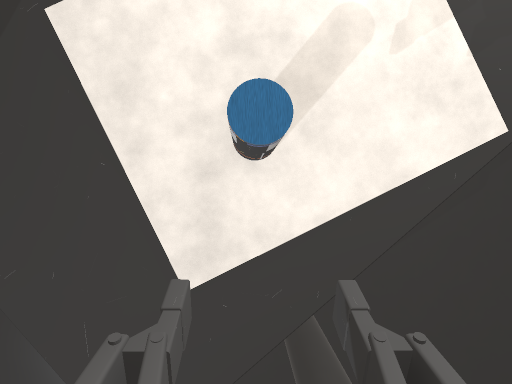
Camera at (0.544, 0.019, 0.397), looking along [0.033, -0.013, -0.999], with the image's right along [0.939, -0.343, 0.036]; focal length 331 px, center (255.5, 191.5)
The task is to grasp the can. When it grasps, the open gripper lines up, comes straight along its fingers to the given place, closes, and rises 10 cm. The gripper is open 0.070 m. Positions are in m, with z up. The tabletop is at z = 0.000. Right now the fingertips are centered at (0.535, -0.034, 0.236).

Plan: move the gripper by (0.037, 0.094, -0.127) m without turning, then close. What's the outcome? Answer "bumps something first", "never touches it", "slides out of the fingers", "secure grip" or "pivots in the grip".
secure grip
